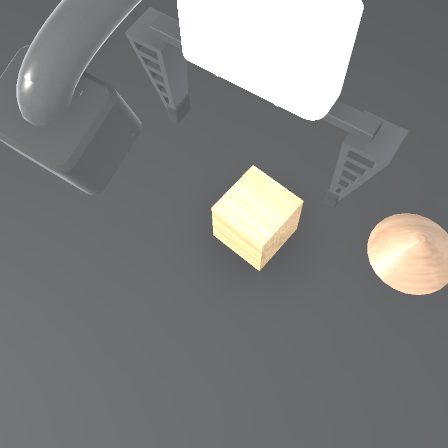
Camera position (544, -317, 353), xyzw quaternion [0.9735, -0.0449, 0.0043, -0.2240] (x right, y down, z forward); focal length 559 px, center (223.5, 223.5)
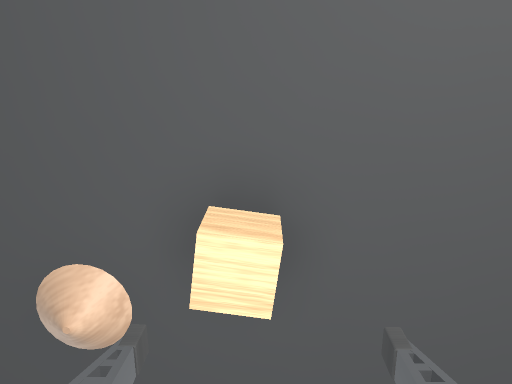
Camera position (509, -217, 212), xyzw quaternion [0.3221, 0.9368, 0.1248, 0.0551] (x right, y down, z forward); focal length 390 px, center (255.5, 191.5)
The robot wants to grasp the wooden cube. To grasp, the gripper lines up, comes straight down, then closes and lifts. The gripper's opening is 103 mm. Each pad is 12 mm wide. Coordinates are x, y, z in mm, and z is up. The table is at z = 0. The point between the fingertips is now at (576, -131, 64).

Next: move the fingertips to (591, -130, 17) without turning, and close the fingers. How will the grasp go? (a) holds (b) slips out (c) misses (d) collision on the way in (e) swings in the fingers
b
